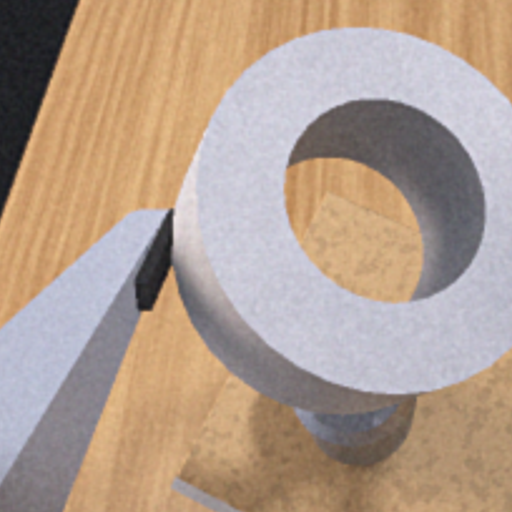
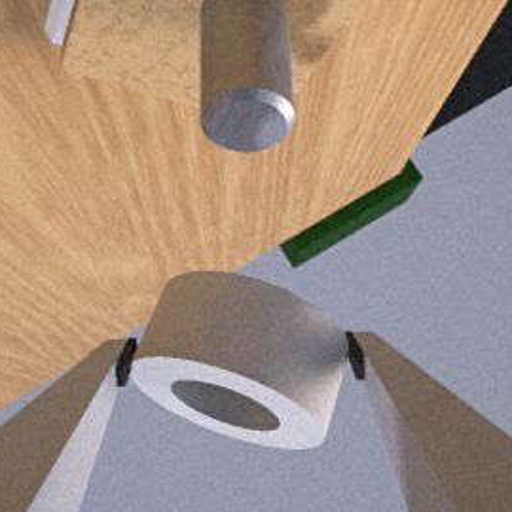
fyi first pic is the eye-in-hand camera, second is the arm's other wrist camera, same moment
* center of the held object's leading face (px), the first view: [337, 243]
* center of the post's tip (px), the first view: [352, 374]
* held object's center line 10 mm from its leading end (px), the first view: [361, 221]
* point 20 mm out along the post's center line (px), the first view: [347, 351]
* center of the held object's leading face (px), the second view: [254, 324]
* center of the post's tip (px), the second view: [247, 127]
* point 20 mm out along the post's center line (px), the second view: [249, 195]
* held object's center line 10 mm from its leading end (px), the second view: [240, 364]
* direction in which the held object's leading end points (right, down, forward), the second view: [0.32, -0.83, 0.45]
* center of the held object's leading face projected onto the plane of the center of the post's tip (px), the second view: [248, 148]
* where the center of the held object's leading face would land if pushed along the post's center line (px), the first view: [352, 327]
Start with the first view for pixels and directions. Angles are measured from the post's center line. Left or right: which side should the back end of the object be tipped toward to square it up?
Left
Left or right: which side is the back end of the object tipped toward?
Right
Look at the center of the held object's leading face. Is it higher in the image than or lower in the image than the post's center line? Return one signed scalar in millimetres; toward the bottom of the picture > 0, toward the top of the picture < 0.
-8.3
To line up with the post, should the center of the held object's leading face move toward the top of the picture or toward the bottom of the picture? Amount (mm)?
8.3 mm down
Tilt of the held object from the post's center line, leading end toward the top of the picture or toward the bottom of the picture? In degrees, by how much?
1 degree up
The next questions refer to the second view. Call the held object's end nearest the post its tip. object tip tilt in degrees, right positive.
20
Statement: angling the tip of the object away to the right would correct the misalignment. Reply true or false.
false
